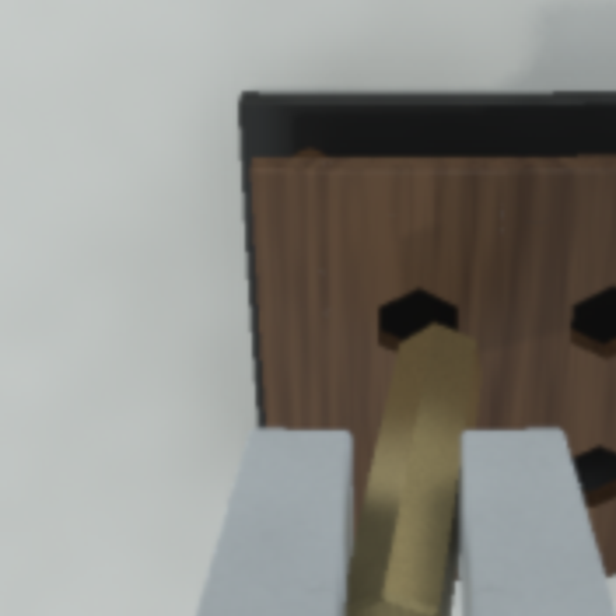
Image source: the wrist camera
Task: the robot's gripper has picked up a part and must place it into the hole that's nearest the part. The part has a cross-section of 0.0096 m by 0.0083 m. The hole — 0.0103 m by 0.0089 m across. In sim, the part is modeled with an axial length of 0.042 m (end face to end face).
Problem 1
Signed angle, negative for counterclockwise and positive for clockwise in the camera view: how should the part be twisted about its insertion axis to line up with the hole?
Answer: 8.2°
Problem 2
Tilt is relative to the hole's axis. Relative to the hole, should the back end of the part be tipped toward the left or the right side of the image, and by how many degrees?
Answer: Toward the right side, 6.7 degrees
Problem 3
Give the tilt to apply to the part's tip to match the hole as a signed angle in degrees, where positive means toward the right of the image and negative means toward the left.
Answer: -6.7°
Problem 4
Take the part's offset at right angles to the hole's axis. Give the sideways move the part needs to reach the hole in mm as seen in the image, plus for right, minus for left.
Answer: -2.4 mm
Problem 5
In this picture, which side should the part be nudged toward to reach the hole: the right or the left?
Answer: It should be nudged toward the left.
